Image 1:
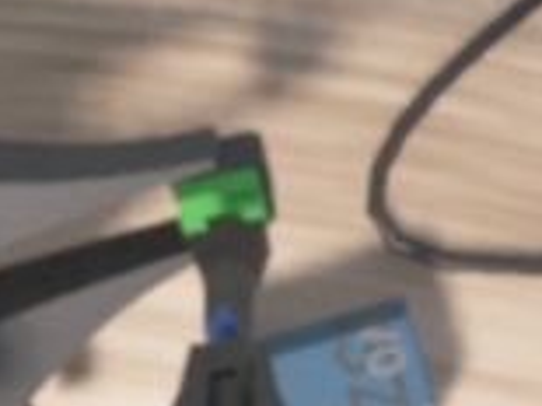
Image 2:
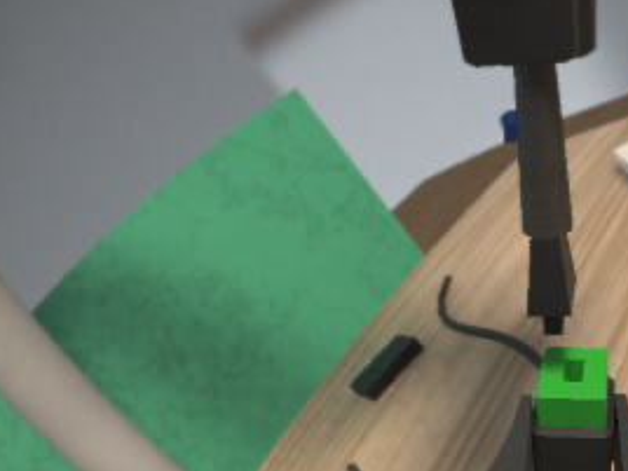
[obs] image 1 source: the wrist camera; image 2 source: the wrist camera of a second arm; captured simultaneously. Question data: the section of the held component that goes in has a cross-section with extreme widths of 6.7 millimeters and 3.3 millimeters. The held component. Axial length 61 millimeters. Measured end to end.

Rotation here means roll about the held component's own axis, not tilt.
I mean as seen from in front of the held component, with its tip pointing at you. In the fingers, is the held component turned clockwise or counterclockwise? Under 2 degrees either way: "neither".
Clockwise
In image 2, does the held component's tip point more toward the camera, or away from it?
Away
